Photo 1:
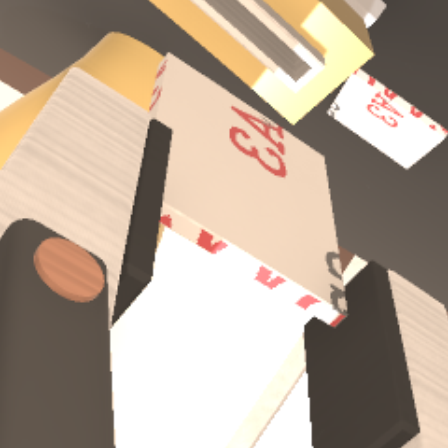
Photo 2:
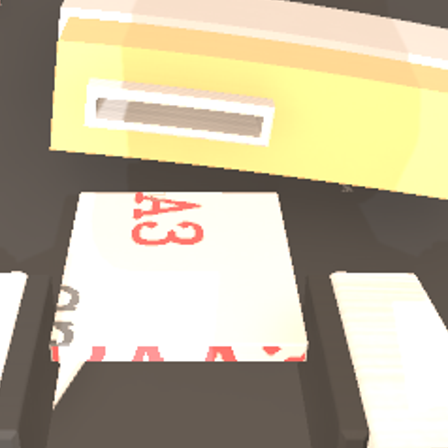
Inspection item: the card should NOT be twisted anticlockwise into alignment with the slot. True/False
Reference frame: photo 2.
True
